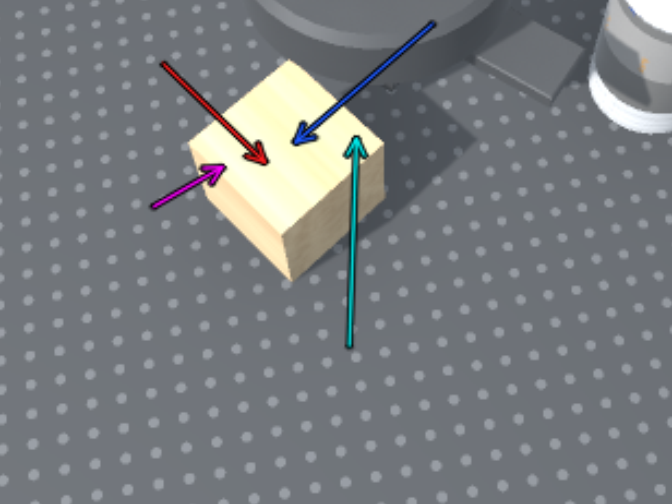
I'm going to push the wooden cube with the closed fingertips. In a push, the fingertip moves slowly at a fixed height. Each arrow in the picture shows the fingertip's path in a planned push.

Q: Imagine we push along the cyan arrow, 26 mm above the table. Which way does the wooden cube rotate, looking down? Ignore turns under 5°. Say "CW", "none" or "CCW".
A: CCW
